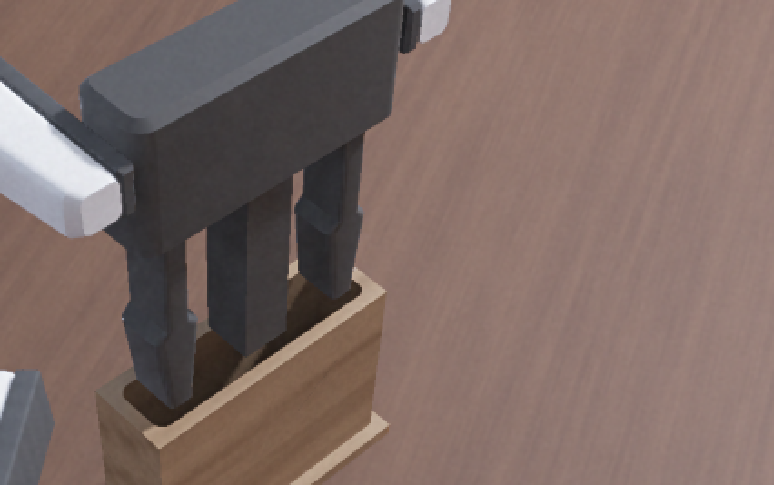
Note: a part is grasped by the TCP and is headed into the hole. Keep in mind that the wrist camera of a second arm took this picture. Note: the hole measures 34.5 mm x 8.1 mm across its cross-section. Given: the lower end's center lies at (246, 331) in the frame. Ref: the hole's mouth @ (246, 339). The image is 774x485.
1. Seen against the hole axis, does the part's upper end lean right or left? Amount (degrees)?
0°
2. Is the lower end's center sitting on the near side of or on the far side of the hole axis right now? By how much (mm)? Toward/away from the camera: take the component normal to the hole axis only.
0 mm
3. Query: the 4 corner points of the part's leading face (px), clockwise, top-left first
(134, 376), (314, 258), (352, 288), (172, 410)
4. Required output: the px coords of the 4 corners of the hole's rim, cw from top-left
(116, 391), (323, 256), (367, 290), (161, 431)
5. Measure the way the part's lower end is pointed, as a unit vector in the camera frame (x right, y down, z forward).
[-0.10, 0.60, 0.79]
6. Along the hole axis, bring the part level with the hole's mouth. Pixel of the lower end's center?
(246, 339)
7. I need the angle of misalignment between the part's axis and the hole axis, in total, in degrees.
0°
